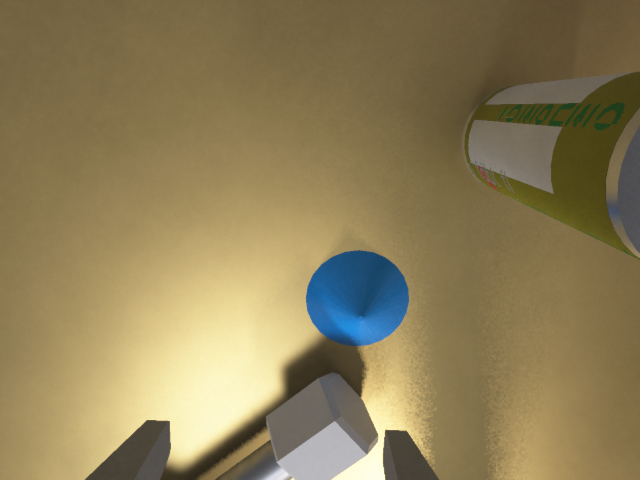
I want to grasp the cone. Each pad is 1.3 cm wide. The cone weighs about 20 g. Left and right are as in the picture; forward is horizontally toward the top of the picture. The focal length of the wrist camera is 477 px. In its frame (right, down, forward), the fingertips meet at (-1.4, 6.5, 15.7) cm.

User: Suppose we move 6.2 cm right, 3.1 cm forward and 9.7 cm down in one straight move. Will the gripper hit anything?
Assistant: No.

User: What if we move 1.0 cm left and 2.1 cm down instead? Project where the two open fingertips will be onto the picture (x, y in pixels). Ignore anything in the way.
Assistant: (162, 396) and (350, 404)

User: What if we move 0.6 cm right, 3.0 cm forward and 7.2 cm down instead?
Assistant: (226, 273) and (379, 279)
